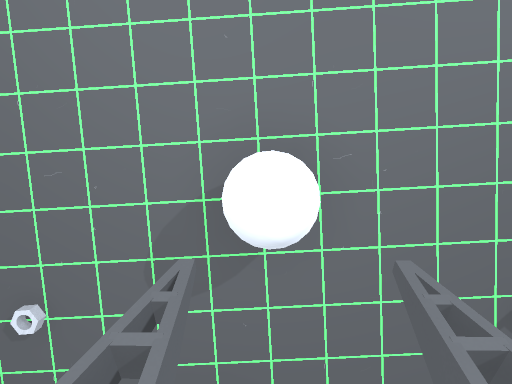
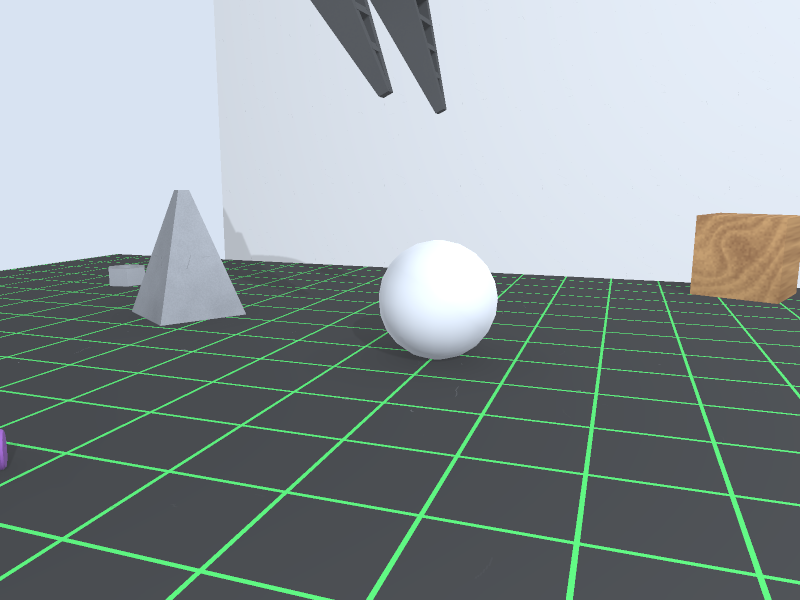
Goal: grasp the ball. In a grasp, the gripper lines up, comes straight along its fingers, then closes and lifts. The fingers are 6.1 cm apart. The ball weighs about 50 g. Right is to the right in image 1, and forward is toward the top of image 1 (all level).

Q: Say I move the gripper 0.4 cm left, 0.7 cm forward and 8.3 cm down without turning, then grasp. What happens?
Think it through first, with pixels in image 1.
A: Open fingertips: [217, 205] and [329, 205]
Their height above the table: 3.1 cm
Way in: clear.
The fingers overlap it by 2.3 cm from their tips.
Width at the pads: 5.2 cm
Once gripped, the pads press on it about 15° from head-on.
Weight: about 50 g
Center of mass: [270, 199]
The pads can hold that.
Answer: It's held firmly, and lifts cleanly.

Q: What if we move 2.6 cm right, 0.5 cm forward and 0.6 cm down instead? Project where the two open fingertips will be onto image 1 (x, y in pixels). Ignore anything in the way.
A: [278, 243] and [467, 244]

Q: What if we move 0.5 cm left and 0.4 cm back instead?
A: [179, 275] and [376, 277]

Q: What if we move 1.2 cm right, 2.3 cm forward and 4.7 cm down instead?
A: [243, 179] and [383, 180]
